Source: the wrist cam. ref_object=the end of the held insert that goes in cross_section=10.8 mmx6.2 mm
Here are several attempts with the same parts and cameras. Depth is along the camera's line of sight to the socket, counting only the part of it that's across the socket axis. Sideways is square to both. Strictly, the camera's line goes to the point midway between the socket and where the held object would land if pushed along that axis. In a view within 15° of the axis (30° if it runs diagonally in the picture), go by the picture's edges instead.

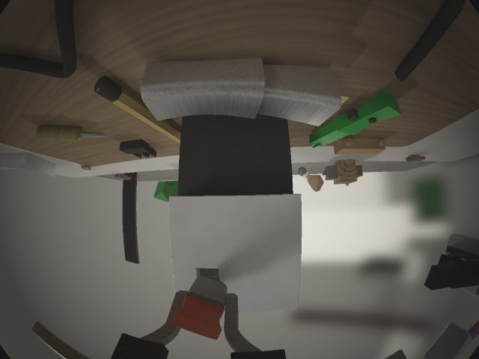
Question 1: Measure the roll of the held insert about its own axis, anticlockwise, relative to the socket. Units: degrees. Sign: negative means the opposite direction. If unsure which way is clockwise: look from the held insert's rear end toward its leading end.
-20

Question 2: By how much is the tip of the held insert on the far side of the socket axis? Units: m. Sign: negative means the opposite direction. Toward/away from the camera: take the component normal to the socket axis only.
0.0016

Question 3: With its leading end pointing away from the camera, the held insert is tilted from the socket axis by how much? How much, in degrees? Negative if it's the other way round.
0

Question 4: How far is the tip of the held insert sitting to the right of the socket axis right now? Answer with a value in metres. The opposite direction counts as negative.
0.0036
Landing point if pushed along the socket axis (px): (213, 279)
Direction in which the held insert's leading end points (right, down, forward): [0.00, 0.13, 0.99]

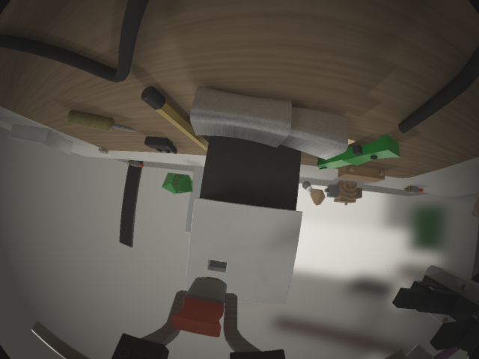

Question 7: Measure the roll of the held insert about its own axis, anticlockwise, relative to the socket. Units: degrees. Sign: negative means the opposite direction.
0

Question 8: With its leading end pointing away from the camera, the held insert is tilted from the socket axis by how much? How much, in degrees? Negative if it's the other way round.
0

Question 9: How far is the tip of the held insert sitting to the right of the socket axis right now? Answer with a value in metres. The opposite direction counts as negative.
0.0003
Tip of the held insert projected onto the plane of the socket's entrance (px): (217, 266)
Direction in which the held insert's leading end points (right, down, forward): [0.00, 0.13, 0.99]

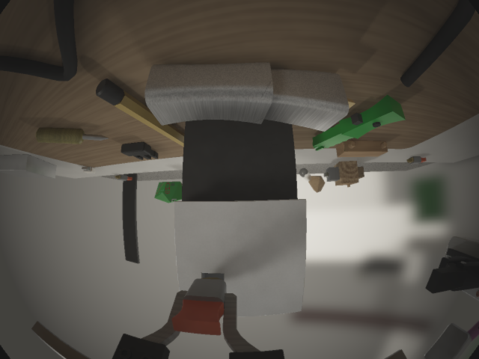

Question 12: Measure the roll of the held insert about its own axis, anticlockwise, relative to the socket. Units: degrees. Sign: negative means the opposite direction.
0

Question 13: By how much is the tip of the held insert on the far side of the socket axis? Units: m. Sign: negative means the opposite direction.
0.0000

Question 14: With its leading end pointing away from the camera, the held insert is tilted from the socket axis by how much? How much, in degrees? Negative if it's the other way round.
0

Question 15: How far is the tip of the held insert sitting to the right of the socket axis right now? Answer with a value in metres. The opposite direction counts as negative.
0.0000
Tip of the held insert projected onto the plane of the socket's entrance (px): (213, 279)
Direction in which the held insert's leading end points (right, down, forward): [0.00, 0.13, 0.99]

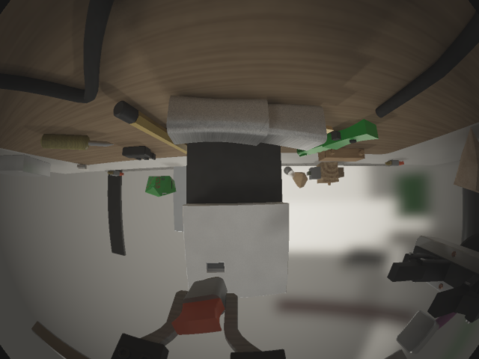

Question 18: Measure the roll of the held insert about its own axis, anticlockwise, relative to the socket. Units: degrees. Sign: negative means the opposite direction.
15

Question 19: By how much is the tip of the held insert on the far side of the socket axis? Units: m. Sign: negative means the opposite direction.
-0.0035

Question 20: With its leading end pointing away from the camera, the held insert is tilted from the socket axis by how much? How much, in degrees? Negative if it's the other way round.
2

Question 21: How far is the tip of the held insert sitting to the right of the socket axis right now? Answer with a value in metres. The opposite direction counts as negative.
-0.0009
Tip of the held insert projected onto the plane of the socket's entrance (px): (214, 262)
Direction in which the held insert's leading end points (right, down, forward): [0.00, 0.13, 0.99]

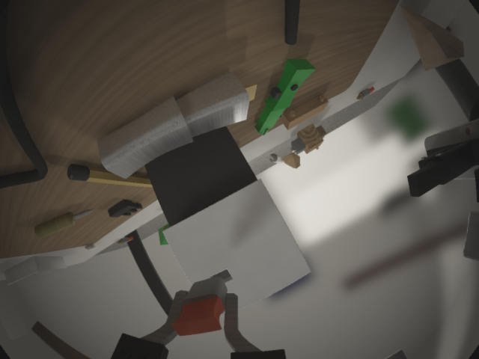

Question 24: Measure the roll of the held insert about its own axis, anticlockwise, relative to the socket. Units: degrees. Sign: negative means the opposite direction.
-8

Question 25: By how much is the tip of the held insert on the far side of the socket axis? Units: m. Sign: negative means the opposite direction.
-0.0027

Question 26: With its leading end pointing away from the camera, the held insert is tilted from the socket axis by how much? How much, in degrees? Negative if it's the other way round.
-3

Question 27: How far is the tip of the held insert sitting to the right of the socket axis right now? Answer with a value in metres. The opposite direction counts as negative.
-0.0040
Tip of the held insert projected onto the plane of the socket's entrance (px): (216, 271)
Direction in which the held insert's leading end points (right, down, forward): [0.00, 0.13, 0.99]

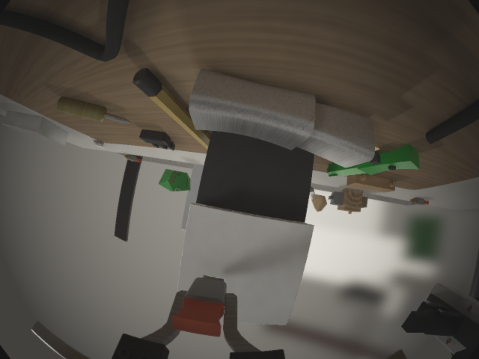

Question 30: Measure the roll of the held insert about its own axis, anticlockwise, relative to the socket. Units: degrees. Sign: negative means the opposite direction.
6

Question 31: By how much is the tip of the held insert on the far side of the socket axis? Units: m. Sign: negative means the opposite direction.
-0.0042
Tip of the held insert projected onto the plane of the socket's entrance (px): (214, 276)
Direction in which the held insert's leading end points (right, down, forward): [0.00, 0.13, 0.99]

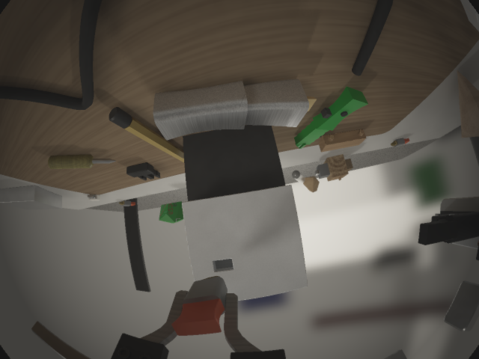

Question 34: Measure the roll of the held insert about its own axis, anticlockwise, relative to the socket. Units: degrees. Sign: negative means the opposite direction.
7

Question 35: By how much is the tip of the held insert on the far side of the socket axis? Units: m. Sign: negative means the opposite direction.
0.0052

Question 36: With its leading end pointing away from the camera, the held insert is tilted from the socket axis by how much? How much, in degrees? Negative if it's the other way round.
-6

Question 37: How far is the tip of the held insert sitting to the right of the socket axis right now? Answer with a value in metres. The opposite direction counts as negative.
-0.0018
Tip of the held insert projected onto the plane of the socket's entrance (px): (217, 271)
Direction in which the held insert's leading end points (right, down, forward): [0.01, 0.10, 1.00]
